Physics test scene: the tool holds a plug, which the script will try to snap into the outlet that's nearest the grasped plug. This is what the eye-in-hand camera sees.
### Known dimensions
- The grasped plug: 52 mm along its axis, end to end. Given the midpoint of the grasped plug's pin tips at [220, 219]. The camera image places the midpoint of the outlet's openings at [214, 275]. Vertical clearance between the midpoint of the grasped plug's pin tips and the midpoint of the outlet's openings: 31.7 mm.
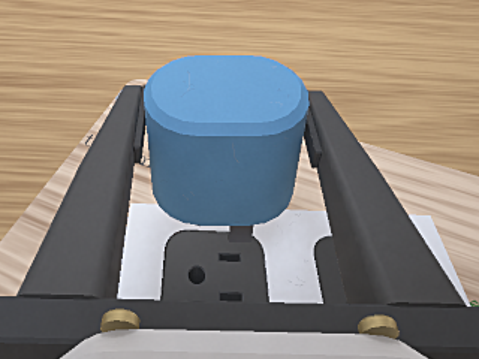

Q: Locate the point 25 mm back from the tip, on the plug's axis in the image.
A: [222, 162]

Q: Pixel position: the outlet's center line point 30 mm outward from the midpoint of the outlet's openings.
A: [220, 220]

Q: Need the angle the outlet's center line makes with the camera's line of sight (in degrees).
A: 28°

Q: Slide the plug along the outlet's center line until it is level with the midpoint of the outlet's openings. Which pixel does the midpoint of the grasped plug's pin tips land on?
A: [214, 278]
